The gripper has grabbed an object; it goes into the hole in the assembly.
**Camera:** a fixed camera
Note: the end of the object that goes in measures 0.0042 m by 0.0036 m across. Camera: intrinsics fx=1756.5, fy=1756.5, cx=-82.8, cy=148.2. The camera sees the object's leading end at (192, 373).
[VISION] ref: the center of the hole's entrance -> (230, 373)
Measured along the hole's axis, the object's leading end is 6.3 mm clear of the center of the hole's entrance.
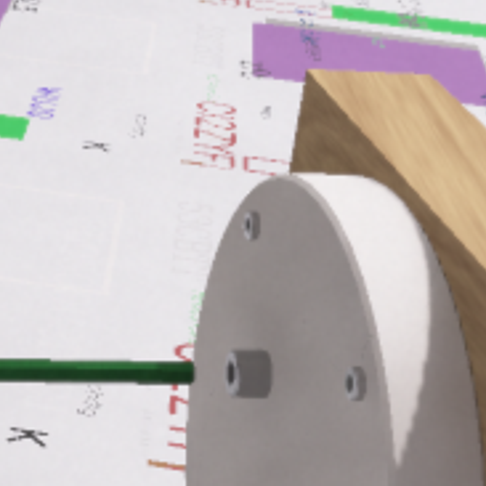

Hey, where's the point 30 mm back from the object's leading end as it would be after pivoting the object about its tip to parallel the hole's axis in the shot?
(20, 369)
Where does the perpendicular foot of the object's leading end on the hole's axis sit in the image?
(194, 372)
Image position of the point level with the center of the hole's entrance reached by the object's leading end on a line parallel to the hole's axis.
(228, 374)
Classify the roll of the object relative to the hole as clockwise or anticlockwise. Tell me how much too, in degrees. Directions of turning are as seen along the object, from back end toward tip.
Can't tell exactly from this view: probably between 46° clockwise and 4° anticlockwise. A closer look or another angle would help.
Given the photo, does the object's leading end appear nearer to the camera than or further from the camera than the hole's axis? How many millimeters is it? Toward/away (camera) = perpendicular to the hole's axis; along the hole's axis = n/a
further, 1.1 mm
